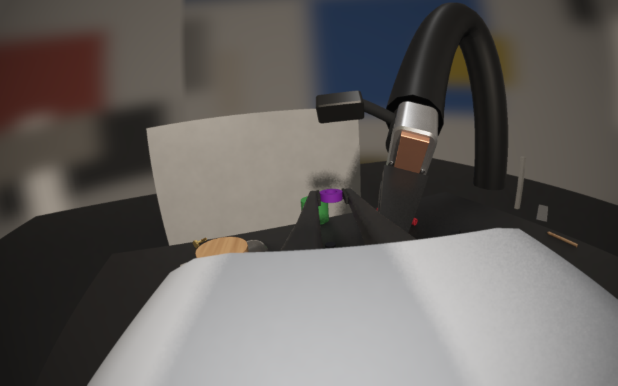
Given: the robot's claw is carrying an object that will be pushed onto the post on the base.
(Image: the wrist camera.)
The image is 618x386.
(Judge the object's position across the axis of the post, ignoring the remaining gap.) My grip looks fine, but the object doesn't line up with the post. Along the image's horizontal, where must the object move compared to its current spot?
To the left of it.
